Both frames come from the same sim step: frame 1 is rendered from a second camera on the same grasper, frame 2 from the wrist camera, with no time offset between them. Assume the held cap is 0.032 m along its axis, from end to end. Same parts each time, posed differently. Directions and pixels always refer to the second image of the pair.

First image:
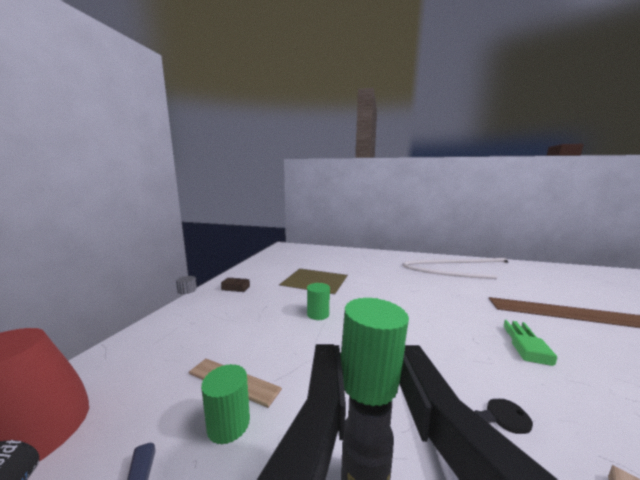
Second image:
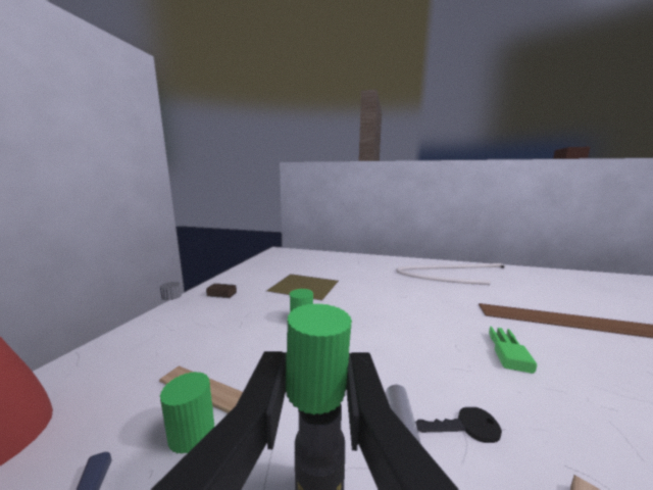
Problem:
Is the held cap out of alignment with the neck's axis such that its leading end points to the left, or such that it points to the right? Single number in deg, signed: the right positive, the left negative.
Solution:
-3

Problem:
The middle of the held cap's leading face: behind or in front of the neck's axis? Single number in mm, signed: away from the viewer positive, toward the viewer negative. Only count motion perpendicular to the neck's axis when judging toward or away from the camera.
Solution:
-0.7

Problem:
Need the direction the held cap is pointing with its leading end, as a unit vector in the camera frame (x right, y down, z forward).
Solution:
[-0.06, 0.97, 0.23]

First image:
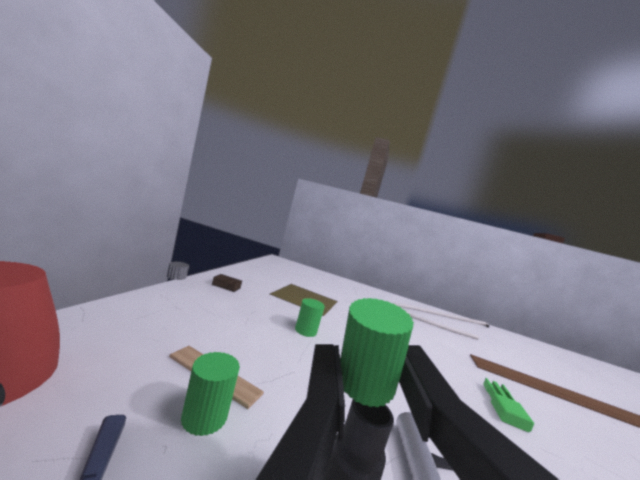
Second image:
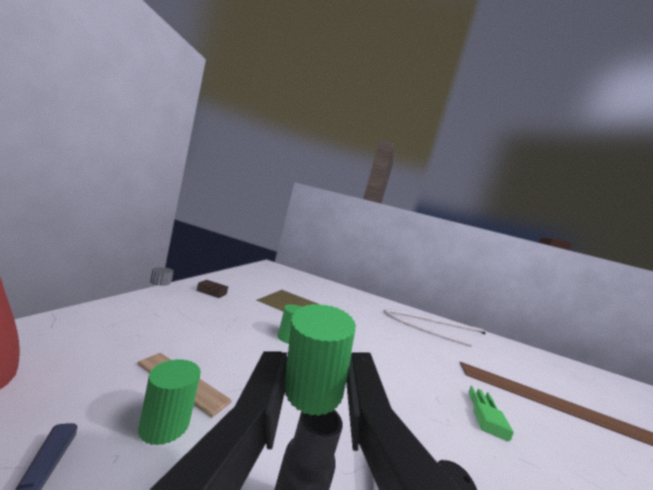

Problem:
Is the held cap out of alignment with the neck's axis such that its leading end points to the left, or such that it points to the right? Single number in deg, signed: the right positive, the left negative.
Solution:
6

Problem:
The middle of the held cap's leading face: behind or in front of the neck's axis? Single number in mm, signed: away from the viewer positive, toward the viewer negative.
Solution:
-1.3

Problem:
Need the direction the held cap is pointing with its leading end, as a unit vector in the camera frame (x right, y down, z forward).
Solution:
[-0.13, 0.95, 0.27]

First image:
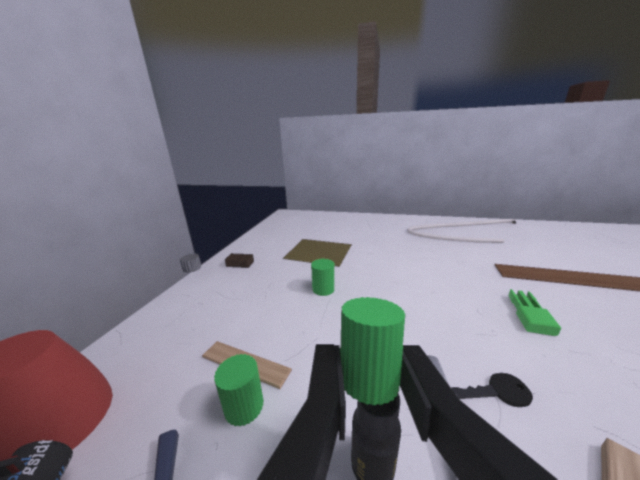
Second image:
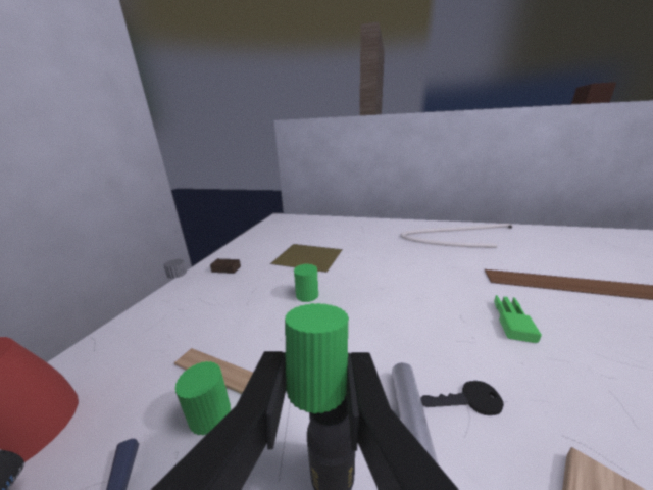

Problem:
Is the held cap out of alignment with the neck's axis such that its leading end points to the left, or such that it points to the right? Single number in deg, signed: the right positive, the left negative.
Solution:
-3

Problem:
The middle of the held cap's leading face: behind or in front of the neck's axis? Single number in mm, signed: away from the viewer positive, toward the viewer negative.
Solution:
-0.8

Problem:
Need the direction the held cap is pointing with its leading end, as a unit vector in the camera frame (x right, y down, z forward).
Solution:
[-0.01, 0.98, 0.19]

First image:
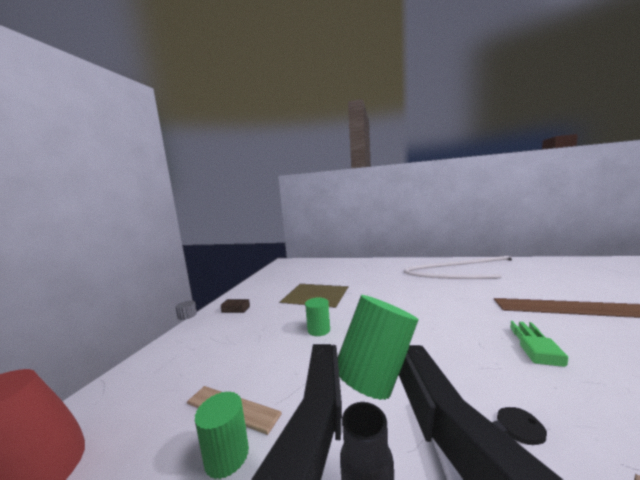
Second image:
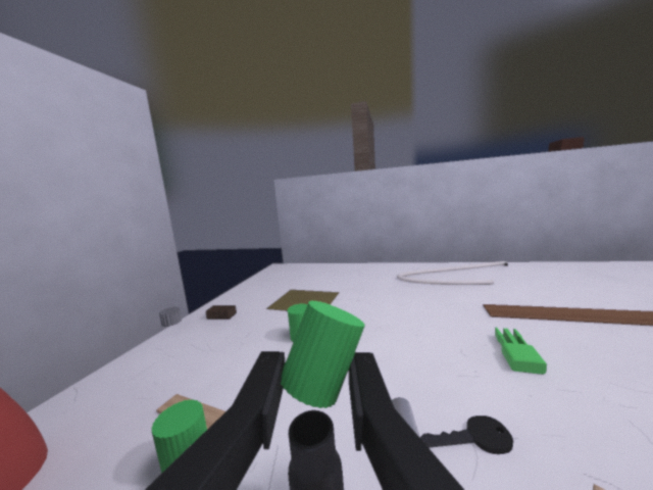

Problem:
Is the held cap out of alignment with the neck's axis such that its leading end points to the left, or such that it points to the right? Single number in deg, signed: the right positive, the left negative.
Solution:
-27

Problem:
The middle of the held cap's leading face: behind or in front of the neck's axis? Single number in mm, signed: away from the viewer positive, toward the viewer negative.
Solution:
3.3

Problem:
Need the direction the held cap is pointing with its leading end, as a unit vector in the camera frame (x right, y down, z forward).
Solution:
[-0.36, 0.93, -0.03]

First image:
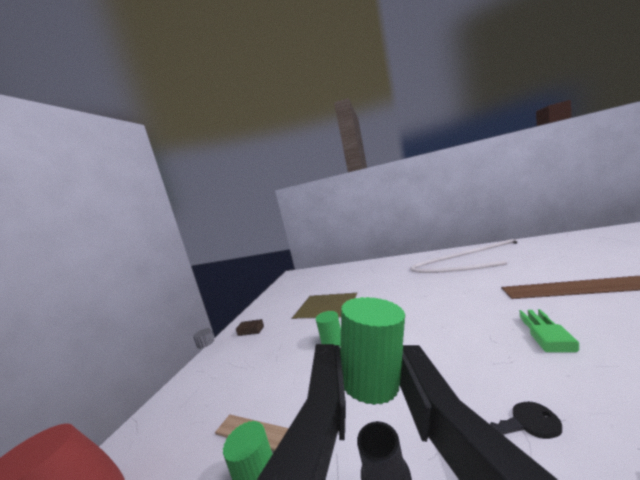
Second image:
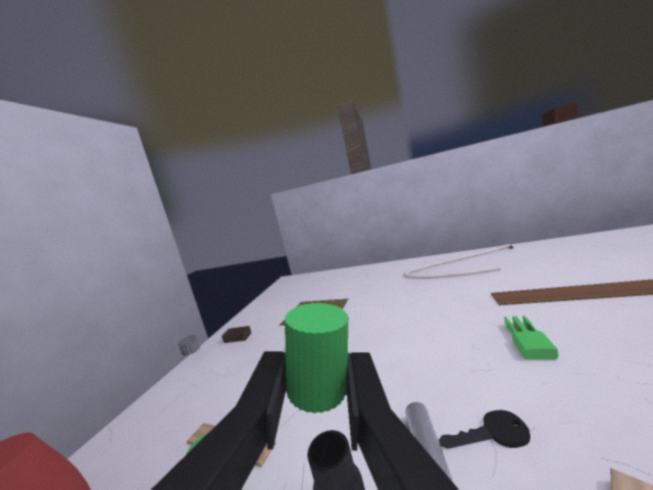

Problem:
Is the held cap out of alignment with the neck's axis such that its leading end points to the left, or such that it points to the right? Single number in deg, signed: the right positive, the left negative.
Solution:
-13

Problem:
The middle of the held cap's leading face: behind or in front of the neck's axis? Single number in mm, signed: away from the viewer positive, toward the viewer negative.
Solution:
0.4

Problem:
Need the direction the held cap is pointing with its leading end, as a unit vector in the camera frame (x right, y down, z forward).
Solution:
[-0.01, 0.98, 0.19]
